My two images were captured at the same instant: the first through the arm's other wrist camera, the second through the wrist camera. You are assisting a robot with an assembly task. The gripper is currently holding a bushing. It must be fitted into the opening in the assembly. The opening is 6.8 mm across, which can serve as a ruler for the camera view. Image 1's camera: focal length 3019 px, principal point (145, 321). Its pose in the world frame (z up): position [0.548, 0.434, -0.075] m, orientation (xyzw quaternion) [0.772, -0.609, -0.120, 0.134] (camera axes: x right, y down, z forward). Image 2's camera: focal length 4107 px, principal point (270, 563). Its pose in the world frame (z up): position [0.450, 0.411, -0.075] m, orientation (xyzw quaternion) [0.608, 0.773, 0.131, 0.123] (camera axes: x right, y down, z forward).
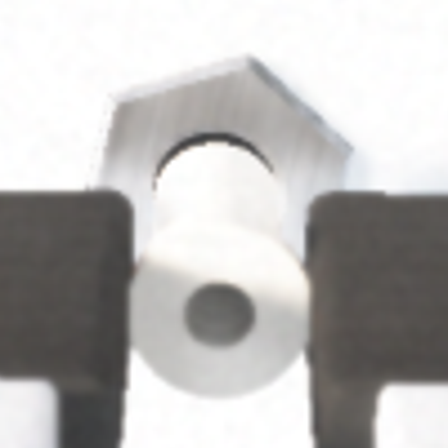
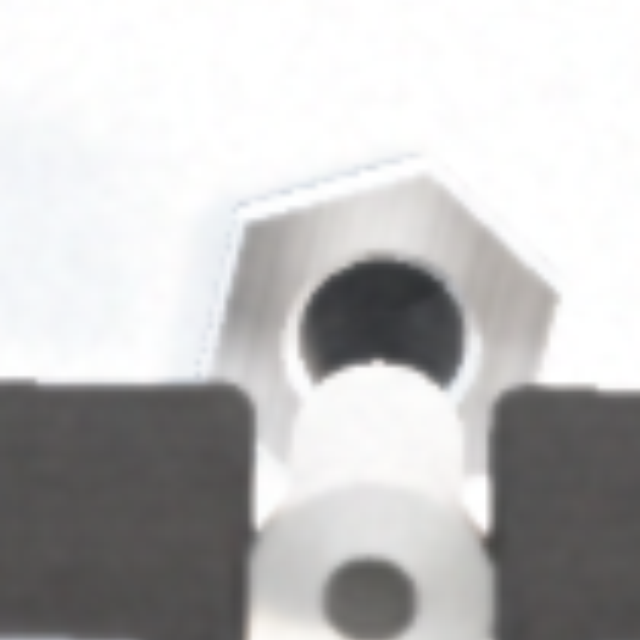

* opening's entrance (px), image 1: (214, 193)
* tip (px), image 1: (216, 203)
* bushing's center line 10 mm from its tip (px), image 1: (218, 267)
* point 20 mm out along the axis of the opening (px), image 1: (214, 322)
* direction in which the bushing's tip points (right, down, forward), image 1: [0.01, -0.35, 0.94]
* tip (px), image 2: (377, 444)
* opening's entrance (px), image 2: (381, 344)
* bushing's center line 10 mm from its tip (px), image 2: (372, 534)
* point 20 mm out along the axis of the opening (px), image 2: (378, 516)
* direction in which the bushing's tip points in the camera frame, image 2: [0.04, -0.35, 0.94]
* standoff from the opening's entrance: 0.70 cm
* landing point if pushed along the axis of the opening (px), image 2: (378, 387)
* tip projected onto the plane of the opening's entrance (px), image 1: (216, 162)
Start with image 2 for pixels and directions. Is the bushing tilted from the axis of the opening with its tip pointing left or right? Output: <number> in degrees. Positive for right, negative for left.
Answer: 0
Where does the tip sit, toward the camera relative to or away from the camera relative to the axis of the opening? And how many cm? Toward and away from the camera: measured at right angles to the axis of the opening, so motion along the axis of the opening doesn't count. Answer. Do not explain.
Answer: 0.18 cm away
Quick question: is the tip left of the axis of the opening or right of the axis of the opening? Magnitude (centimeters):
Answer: 0.01 cm left
